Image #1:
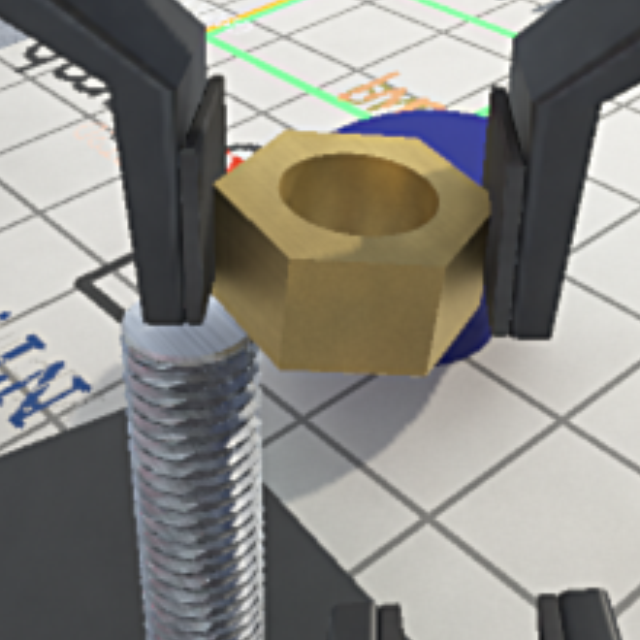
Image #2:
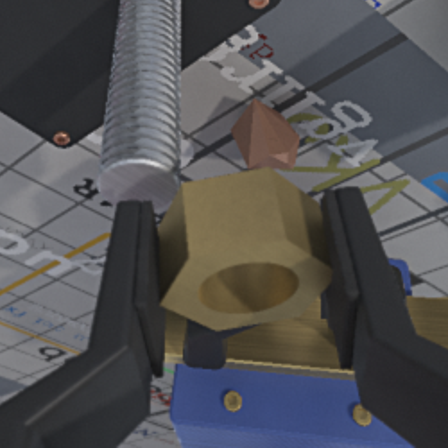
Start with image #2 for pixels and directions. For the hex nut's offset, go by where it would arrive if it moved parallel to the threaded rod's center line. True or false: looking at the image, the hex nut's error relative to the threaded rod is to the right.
True

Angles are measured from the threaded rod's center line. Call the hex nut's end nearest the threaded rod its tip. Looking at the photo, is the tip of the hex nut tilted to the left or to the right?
To the left.

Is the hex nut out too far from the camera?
Yes

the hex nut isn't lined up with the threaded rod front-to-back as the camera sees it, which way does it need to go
forward, toward the camera

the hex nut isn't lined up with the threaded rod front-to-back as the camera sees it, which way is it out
back, away from the camera
